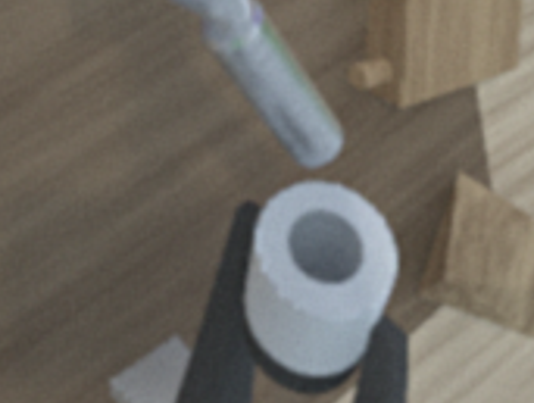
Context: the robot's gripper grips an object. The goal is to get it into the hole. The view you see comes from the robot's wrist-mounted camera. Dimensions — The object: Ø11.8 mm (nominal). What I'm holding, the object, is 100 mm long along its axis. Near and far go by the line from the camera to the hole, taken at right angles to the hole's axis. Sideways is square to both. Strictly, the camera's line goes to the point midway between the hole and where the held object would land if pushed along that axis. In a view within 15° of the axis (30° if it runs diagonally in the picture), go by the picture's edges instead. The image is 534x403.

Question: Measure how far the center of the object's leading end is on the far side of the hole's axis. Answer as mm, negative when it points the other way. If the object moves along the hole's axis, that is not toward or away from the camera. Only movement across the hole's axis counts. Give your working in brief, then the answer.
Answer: Leading end at (315, 140), hole at (325, 246)
Gap along the axis ≈ 4.8 mm
Pushed straight in, it lands at (312, 153)
Its miss has a component of 82.8 px to the far side
Scale that way ≈ 4.7 px/mm
Offset = 82.8 / 4.7 = 17.6 mm
=> 17.6

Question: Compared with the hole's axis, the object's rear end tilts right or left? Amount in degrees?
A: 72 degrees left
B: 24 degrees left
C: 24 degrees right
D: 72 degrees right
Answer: B

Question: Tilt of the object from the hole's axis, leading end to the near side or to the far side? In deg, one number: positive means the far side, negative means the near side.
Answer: 12
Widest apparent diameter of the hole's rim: 82 px
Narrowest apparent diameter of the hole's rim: 69 px
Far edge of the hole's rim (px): (333, 212)
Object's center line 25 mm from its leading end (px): (270, 77)
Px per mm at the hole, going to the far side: 5.1
